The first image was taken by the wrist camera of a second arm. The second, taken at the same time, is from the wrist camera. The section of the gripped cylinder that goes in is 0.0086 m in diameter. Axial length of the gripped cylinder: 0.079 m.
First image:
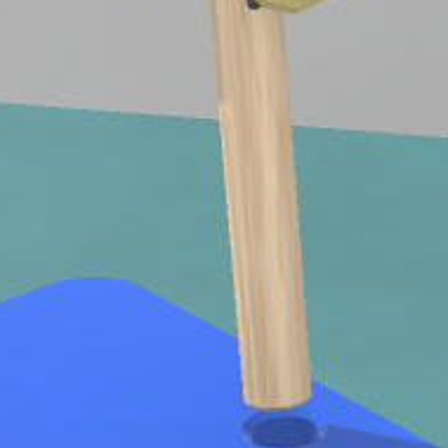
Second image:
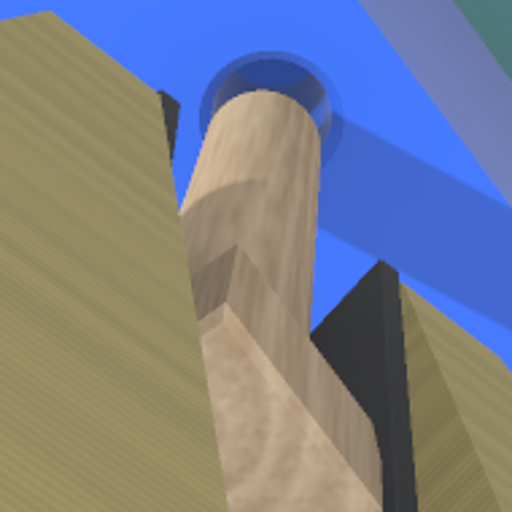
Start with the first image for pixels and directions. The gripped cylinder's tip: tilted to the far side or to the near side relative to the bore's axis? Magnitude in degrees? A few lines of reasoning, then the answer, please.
If it were straight, the gripped cylinder would be seen about 62° from end-on
It's seen about 73° from end-on
Its tail end leans 73 - 62 = 11° to the far side, so its tip points to the near side
Answer: Near side, 11 degrees
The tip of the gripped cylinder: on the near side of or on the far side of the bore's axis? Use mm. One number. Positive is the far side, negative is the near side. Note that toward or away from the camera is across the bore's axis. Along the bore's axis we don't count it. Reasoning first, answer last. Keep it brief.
The first image: tip at (278, 402), bore at (284, 427)
The second image: tip at (262, 147), bore at (271, 120)
Let g be the gap along the axis, d the offset away from the first image's camera, and s the offset to the right in the first image
s ≈ -0.6 mm
In the first image it looks 3.2 mm out along the axis: 0.87 g + 0.49 d = 3.2
In the second image it looks 2.0 mm out along the axis: 0.36 g - 0.93 d - 0.03 s = 2.0
Solving: g = 4.0 mm, d = -0.6 mm
Answer: -0.6
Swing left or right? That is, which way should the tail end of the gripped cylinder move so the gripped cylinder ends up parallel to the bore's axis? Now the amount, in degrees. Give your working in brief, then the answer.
Tip at (278, 402)
30 mm back along its center line: (259, 164)
If it were straight, that would be at (264, 179)
The difference has a component of 4.5 px left
At about 8.33 px/mm, that's 4.5 / 8.33 = 0.5 mm
Its tail end leans asin(0.5 / 30) = 1° that way, so its tip points right
Answer: Right, 1 degree
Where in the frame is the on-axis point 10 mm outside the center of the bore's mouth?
(280, 356)
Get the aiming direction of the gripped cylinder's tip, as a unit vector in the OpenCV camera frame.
[0.08, 0.94, 0.33]
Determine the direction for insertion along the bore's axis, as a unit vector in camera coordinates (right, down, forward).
[0.06, 0.86, 0.51]
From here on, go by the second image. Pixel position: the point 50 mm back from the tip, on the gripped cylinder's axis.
(230, 314)
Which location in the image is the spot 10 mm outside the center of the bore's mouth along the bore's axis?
(269, 170)
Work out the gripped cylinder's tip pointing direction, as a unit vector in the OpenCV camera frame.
[0.01, -0.30, 0.95]
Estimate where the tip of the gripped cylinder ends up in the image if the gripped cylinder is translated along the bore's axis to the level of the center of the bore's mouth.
(263, 127)
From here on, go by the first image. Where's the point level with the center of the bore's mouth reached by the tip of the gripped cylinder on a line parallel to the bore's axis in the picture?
(280, 429)
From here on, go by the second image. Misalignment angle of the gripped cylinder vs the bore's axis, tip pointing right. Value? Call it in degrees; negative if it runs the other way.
1
